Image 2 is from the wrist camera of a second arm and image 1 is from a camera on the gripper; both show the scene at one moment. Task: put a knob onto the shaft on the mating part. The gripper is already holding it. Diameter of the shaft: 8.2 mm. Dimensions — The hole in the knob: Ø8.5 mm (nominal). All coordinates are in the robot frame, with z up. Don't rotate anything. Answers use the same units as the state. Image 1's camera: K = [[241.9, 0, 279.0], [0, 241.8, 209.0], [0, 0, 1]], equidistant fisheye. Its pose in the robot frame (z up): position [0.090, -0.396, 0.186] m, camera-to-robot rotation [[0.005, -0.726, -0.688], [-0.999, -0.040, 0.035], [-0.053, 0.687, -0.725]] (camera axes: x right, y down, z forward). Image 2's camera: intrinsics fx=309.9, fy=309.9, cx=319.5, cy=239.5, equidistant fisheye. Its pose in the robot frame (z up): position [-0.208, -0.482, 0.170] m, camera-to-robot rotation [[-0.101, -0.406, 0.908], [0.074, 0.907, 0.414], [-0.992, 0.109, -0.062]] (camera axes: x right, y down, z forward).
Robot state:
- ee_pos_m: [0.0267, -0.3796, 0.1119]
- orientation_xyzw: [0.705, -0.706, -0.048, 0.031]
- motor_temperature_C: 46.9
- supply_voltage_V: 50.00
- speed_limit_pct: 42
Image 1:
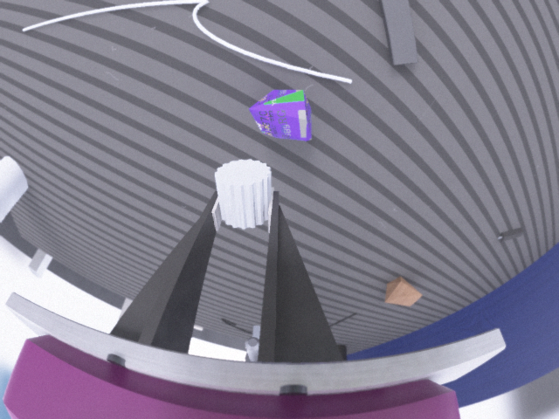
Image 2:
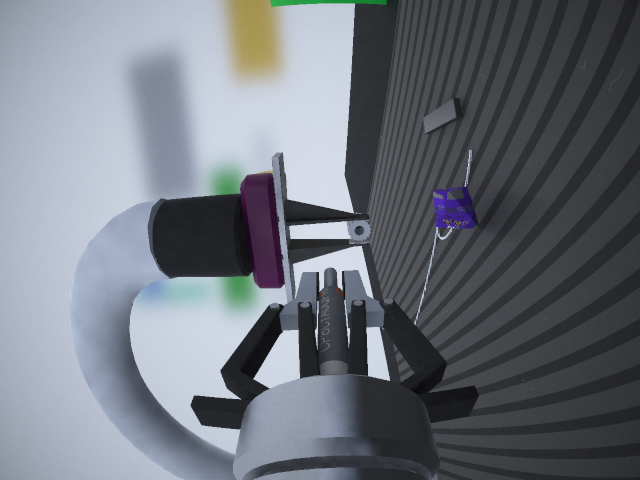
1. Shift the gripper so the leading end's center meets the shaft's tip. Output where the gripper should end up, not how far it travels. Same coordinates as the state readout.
[-0.0360, -0.3806, 0.1448]
